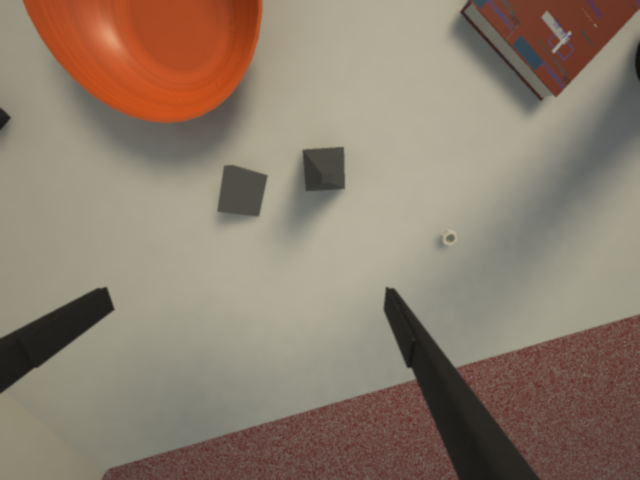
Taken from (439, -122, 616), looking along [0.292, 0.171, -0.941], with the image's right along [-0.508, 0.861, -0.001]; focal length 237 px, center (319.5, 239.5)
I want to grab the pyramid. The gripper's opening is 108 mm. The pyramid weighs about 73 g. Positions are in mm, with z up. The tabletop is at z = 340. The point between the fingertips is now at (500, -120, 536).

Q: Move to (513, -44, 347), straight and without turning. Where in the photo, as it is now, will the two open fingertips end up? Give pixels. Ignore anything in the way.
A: (300, 245) and (389, 245)

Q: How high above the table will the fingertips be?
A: 7 mm

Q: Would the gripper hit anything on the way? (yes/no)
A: no

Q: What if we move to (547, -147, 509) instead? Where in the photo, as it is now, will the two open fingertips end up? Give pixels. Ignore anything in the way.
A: (79, 313) and (279, 314)

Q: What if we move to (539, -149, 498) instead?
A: (96, 289) and (286, 289)

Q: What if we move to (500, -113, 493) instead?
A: (185, 260) and (374, 260)

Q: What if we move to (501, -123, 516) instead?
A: (139, 273) and (368, 274)

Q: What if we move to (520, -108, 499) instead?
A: (175, 297) and (363, 297)

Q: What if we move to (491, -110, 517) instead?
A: (171, 270) and (402, 270)

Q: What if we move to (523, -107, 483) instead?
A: (191, 287) and (359, 287)

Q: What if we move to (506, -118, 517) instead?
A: (143, 288) and (369, 288)
